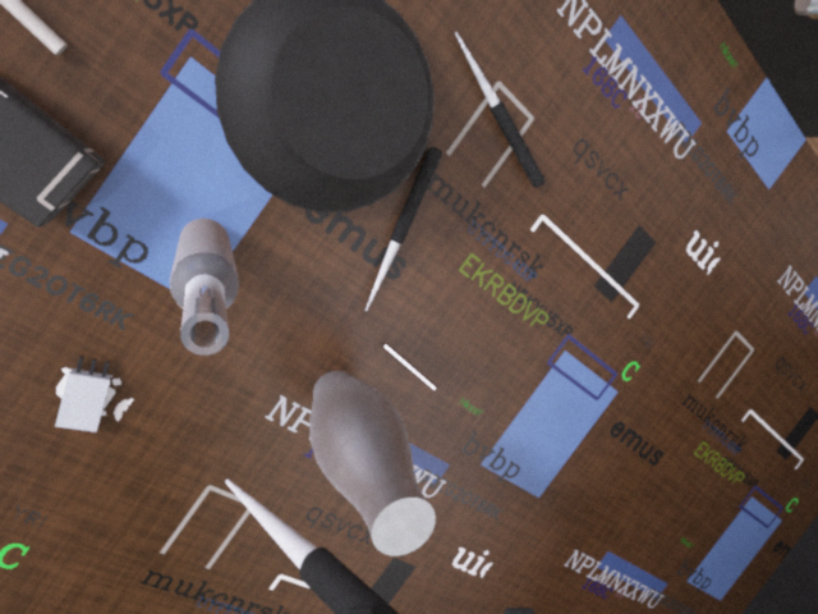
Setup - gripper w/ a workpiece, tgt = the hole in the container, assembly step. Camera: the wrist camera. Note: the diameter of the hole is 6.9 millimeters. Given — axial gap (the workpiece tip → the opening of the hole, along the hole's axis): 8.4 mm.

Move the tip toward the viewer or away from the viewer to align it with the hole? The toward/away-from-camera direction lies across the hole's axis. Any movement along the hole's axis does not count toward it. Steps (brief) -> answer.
Tip at x=227, y=481, hole at x=205, y=334
Gap along the axis ≈ 8.4 mm
Pushed straight in, it lands at x=226, y=462
Its miss has a component of 130.0 px away from the viewer
Scale that way ≈ 3.62 px/mm
Offset = 130.0 / 3.62 = 35.9 mm
Final answer: toward

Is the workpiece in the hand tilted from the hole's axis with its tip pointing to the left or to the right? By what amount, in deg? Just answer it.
23° left

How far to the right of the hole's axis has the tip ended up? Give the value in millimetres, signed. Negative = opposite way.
+3.7

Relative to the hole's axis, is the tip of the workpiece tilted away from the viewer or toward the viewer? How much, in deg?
3° away

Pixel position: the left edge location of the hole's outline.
x=189, y=334

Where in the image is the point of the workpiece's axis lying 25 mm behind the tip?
x=279, y=530

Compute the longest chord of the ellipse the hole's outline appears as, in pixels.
30

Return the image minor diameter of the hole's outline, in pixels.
27

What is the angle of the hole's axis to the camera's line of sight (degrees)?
19

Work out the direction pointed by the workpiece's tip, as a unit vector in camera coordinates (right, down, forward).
[-0.68, -0.20, 0.70]

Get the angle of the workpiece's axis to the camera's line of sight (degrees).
38

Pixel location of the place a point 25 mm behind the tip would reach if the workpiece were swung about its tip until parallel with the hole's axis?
x=231, y=550

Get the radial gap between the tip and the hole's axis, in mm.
36.1
